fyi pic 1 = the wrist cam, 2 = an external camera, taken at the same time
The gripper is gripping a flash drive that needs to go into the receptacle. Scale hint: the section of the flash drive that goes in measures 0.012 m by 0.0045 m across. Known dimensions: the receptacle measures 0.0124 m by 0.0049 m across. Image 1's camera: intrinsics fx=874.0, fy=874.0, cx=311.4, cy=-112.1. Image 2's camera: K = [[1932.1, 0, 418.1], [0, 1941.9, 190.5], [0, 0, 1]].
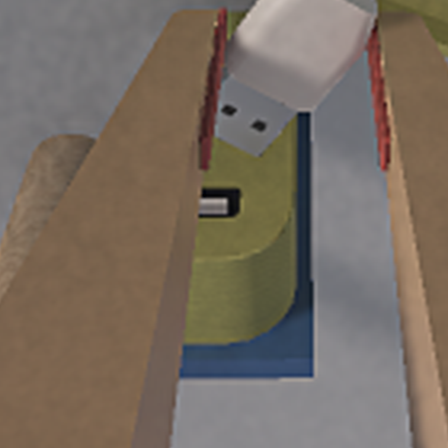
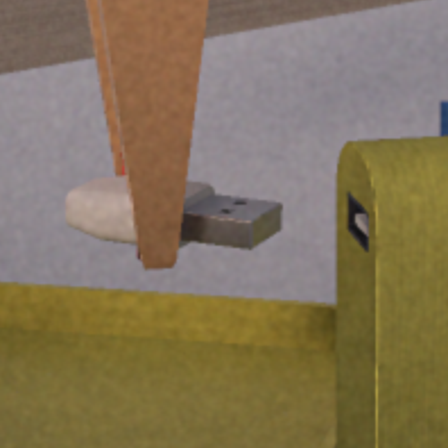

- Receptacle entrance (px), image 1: [196, 202]
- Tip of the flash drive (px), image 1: [225, 132]
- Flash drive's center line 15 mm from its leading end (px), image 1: [279, 65]
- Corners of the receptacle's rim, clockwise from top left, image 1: [158, 191], [236, 190], [234, 213], [153, 215]
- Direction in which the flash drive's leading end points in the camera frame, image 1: [-0.55, 0.74, 0.38]
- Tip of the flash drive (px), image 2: [267, 225]
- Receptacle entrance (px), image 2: [357, 221]
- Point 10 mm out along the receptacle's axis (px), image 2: [292, 225]
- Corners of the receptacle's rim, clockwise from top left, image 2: [348, 195], [367, 216], [367, 248], [348, 226]
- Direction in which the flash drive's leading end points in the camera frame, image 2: [0.95, 0.11, -0.30]
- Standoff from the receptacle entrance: 12.8 mm
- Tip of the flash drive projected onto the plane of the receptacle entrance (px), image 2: [349, 220]
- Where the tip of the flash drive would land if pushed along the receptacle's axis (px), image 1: [229, 195]
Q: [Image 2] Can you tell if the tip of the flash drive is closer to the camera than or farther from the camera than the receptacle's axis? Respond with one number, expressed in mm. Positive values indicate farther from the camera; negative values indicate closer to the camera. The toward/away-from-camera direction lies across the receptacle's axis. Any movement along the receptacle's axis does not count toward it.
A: 5.3
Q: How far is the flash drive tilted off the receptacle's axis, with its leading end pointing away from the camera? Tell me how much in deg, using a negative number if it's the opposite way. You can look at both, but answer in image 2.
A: -33
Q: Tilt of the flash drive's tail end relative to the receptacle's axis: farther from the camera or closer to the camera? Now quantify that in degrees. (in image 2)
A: 33° farther
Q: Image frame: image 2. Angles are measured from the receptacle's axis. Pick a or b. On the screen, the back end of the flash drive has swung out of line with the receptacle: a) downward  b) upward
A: b
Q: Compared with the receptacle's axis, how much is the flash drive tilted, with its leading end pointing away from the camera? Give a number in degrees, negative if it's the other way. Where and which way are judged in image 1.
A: 7
